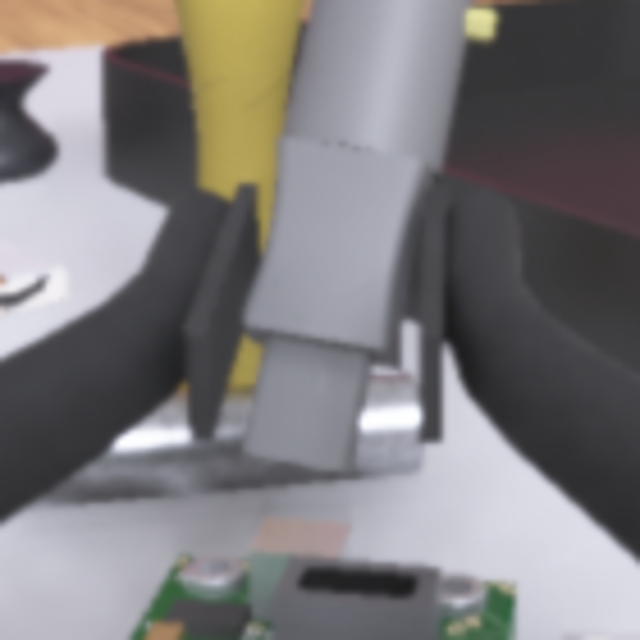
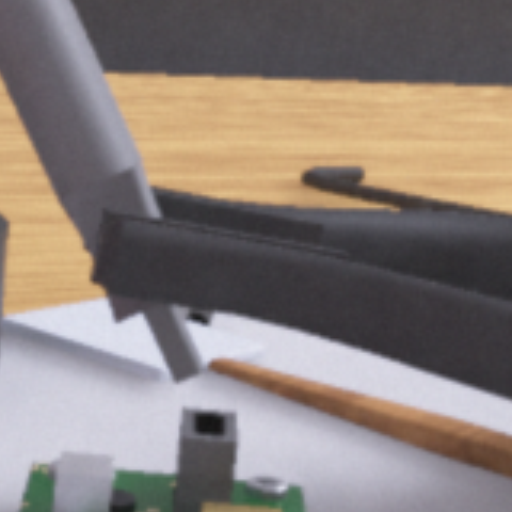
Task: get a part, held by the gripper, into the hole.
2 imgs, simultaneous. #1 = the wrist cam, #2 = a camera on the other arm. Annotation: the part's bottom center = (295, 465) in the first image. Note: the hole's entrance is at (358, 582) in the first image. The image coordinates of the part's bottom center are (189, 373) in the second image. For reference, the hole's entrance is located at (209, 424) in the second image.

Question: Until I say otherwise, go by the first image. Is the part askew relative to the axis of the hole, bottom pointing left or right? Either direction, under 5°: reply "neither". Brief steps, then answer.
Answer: Bottom at (295, 465)
30 mm back along its center line: (364, 137)
If it were straight, that would be at (293, 126)
The difference has a component of 71.4 px right
At about 11.48 px/mm, that's 71.4 / 11.48 = 6.2 mm
Its top leans asin(6.2 / 30) = 12° that way, so its bottom points left
Answer: left

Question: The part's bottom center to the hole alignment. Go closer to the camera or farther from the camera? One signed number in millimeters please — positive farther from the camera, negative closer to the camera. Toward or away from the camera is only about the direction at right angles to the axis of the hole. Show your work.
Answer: The first image: bottom at (295, 465), hole at (358, 582)
The second image: bottom at (189, 373), hole at (209, 424)
Let g be the gap along the axis, d the offset away from the first image's camera, and s the offset to the right in the first image
s ≈ -5.3 mm
In the first image it looks 9.7 mm out along the axis: 0.88 g + 0.48 d + 0.01 s = 9.7
In the second image it looks -3.3 mm across the axis (right is positive): -0.97 d - 0.23 s = -3.3
Solving: g = 8.5 mm, d = 4.7 mm
Answer: -4.7

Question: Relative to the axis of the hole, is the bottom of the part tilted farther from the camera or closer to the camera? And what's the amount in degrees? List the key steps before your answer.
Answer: If it were straight, the part would be seen about 65° from end-on
It's seen about 94° from end-on
Its top leans 94 - 65 = 29° farther from the camera, so its bottom points closer to the camera
Answer: 29° closer

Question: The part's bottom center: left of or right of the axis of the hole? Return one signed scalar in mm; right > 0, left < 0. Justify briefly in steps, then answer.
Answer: Bottom at (295, 465), hole at (358, 582)
Gap along the axis ≈ 8.6 mm
Pushed straight in, it lands at (296, 556)
Its miss has a component of 61.9 px left
Scale that way ≈ 11.63 px/mm
Offset = 61.9 / 11.63 = 5.3 mm
Answer: -5.3

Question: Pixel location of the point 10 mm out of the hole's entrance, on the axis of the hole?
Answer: (358, 472)

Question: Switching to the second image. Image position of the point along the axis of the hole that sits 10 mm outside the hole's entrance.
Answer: (217, 352)

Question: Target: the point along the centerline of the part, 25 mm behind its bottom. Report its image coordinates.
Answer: (108, 196)

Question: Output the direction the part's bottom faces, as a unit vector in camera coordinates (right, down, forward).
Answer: [0.39, 0.90, 0.17]

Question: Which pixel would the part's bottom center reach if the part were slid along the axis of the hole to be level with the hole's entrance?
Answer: (182, 435)

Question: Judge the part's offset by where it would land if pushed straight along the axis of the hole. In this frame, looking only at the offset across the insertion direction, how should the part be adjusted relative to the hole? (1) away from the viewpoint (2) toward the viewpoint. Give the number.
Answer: 1

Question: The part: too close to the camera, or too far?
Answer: Too close

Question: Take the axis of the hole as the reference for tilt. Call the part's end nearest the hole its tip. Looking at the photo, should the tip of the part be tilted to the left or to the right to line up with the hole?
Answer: To the left.

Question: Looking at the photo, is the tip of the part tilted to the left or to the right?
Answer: To the right.
